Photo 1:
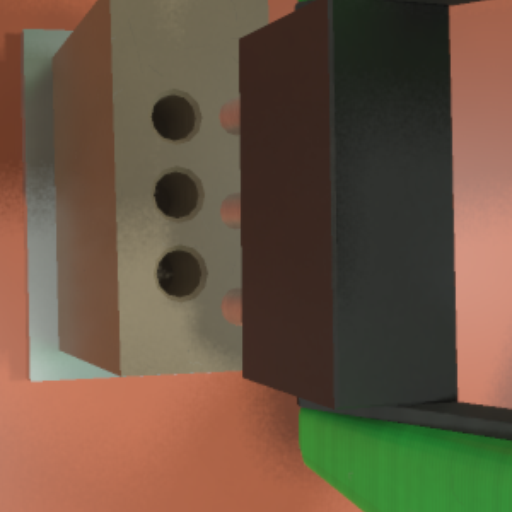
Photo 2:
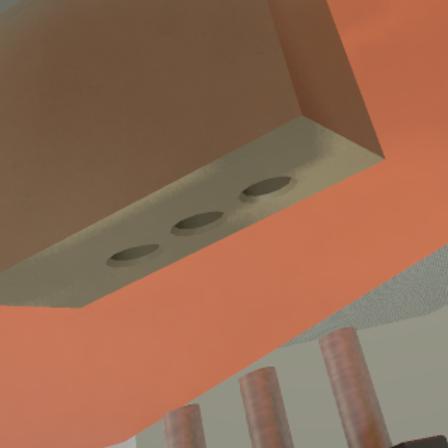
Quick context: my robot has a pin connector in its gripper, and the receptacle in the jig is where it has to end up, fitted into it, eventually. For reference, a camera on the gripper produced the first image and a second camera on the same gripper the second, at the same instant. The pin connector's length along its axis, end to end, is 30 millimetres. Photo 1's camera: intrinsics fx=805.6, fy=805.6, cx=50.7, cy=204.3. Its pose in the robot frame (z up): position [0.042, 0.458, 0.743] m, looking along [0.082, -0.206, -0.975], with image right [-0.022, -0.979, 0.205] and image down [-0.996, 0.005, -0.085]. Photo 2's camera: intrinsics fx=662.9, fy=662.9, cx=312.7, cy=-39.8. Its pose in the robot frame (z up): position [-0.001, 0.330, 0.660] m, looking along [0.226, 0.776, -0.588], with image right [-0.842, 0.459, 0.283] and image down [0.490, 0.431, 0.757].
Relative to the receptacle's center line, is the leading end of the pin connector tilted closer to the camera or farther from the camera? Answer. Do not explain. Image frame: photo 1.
Closer
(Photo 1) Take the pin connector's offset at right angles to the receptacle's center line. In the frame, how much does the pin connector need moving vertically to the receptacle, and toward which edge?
4.0 mm, toward the top edge
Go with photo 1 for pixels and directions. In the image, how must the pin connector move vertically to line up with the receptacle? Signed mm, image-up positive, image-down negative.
+4.0 mm
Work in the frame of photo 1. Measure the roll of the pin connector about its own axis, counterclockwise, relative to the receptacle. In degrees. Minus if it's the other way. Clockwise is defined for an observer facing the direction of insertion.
-1
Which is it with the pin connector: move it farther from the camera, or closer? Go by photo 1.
Move it farther from the camera, 0.9 mm.
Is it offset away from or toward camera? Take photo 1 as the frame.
Toward
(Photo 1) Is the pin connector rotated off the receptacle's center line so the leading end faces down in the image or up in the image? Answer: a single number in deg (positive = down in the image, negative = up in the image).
-3
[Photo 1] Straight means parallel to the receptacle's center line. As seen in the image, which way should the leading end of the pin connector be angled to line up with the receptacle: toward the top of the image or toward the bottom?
bottom
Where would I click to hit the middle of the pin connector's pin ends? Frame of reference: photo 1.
[237, 211]
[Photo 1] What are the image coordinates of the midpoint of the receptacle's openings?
[178, 194]
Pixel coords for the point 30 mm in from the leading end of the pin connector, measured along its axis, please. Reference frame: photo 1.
[394, 200]
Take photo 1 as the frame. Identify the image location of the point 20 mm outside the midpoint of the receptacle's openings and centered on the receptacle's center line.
[234, 179]
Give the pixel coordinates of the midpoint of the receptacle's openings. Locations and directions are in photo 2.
[200, 224]
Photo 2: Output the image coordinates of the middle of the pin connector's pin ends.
[256, 373]
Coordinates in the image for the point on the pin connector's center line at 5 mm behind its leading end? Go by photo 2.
[266, 419]
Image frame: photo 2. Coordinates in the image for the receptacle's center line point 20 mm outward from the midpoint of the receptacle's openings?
[228, 379]
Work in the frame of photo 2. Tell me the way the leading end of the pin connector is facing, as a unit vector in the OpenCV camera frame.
[-0.30, -0.71, 0.64]
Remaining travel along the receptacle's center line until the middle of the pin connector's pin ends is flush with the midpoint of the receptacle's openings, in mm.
20.7 mm
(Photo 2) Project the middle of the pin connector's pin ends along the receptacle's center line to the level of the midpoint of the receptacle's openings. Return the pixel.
[223, 212]
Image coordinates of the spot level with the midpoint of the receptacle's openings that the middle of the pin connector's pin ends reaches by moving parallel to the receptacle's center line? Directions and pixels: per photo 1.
[178, 221]
